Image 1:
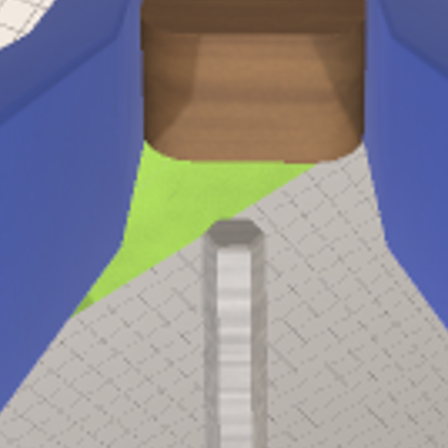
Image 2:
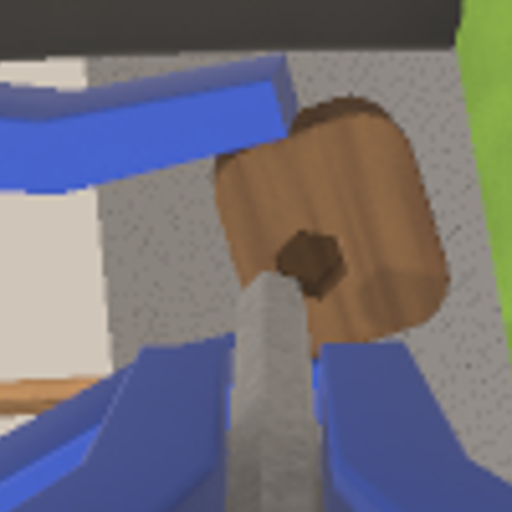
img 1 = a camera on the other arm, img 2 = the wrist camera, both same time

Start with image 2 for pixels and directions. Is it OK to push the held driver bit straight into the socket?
Not yet. Tilt the held driver bit's back end 2° right, pivoting on its tip. Twist it 3° counterclockwise, as seen from its back end. Move the held driver bit 5 mm right and 2 mm up in the image. Then slide it straight in.
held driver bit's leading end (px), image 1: [233, 232]
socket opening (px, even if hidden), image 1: [235, 123]
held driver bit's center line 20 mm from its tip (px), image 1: [235, 376]
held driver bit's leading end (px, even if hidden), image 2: [272, 303]
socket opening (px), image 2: [311, 265]
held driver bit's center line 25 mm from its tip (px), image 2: [273, 370]
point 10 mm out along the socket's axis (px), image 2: [318, 285]
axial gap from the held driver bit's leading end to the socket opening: 11 mm
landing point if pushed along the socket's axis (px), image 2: [267, 279]
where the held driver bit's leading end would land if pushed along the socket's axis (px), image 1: [232, 148]
